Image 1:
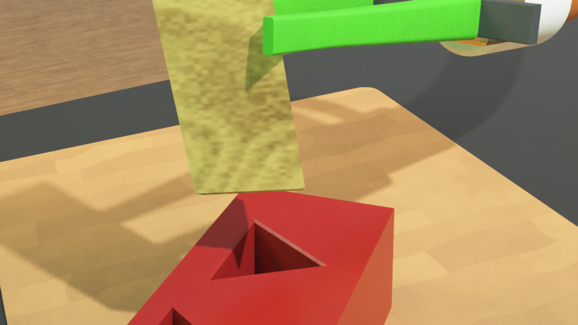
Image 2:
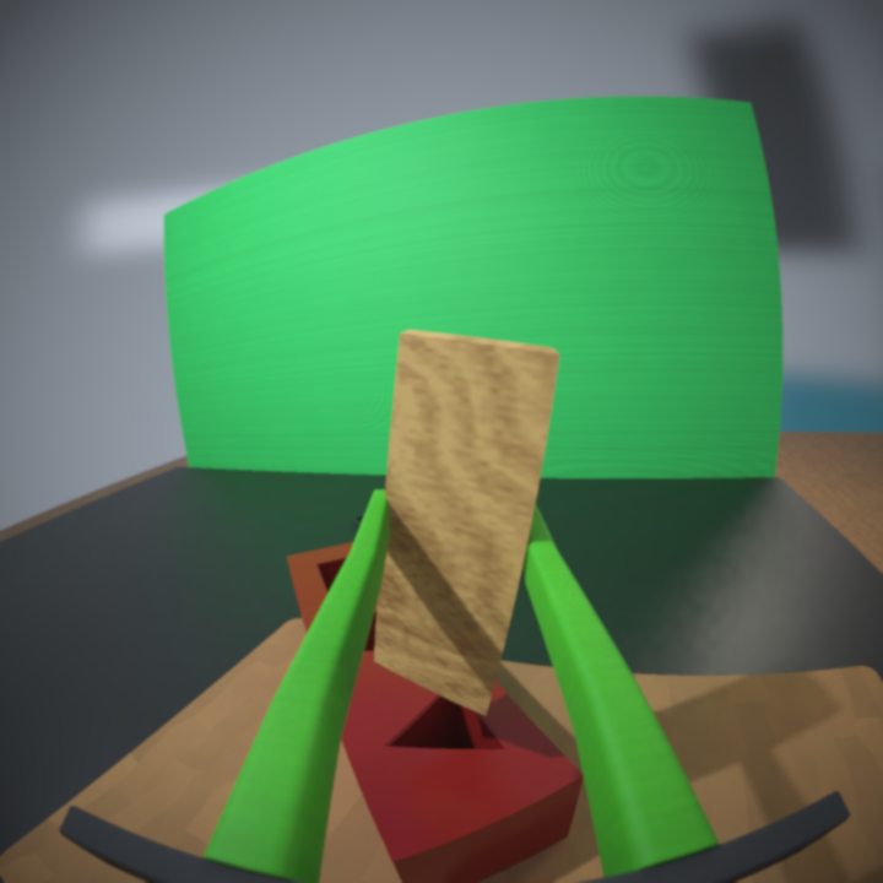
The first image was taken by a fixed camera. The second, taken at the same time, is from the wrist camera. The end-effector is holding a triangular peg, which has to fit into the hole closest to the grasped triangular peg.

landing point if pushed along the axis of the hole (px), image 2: (451,727)
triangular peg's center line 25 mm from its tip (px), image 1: (248,118)
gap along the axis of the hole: 31.6 mm
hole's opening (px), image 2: (449,723)
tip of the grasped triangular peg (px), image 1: (260,180)
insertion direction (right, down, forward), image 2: [0.08, 0.97, 0.23]
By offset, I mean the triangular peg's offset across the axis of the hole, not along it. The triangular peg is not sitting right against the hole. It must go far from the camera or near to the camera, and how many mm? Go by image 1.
Near to the camera, by 2.1 mm.
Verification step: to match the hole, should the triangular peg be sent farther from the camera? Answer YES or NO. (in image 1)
NO
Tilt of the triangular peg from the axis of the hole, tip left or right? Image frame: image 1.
right
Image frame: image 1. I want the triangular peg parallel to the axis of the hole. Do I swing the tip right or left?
left
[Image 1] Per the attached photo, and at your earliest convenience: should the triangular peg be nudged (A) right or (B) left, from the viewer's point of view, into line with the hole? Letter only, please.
B
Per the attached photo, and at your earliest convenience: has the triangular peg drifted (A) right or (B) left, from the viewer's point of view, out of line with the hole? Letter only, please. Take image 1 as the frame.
A
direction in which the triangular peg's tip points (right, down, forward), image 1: [0.17, 0.93, 0.33]
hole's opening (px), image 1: (261,253)
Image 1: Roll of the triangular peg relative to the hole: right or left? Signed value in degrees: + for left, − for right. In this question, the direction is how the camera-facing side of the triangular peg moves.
25
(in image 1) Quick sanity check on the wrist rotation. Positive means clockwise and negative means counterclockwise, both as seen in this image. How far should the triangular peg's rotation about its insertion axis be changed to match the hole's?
-25°
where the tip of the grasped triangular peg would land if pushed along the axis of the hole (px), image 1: (264,250)
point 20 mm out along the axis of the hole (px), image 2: (445,689)
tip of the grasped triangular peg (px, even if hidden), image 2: (445,671)
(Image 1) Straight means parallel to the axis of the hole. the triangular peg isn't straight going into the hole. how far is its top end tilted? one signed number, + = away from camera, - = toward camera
+9°
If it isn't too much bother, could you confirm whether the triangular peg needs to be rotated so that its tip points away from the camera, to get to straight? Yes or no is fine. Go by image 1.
Yes
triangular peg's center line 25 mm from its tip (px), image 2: (454,616)
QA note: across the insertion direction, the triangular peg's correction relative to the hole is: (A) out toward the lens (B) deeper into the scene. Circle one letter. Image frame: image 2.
B
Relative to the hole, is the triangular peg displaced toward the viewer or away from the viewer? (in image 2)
Toward the viewer
